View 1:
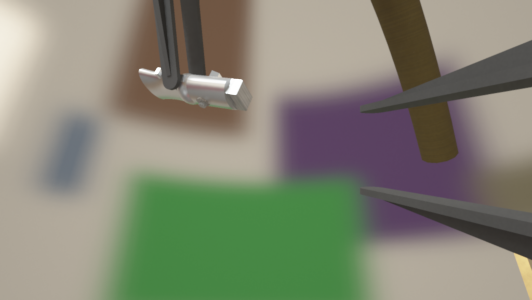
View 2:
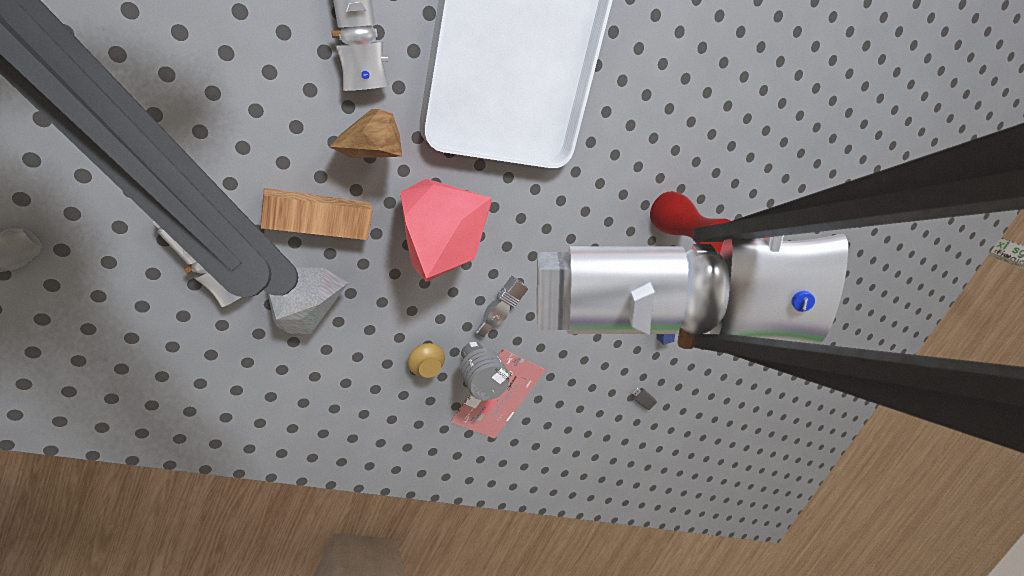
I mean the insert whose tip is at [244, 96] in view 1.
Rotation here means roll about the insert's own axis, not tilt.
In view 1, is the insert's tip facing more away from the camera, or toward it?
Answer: toward

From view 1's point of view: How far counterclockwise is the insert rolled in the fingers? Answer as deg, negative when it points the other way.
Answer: -27
